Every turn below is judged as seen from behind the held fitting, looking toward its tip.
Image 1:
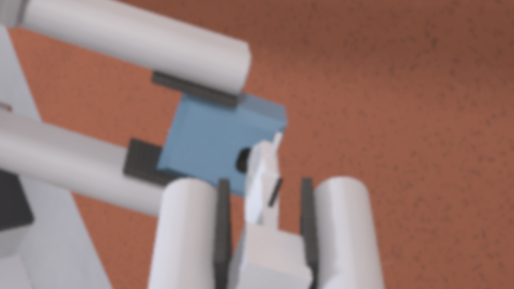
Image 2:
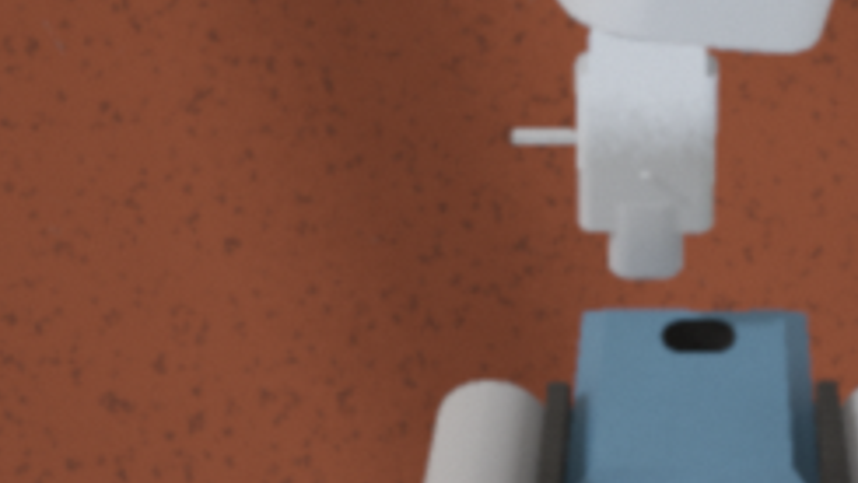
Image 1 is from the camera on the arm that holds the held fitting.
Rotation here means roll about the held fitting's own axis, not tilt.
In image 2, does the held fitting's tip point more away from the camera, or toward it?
away

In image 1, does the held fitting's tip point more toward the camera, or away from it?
away

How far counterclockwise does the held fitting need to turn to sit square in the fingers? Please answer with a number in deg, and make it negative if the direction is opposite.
19.0
